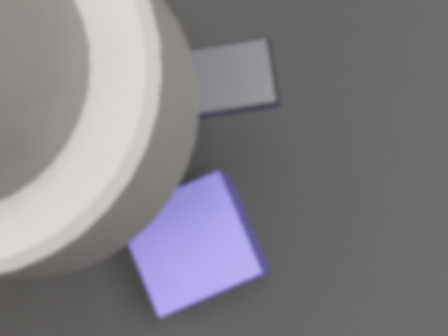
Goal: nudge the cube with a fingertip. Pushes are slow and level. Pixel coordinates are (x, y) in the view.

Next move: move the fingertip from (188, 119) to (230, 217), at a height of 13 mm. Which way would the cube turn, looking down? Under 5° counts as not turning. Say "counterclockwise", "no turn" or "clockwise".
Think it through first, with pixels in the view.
In the view, it goes mostly down.
The center of mass is at (197, 245).
The push's line passes right of the center of mass.
Pushing down, right of the center of mass, turns it clockwise.
Answer: clockwise
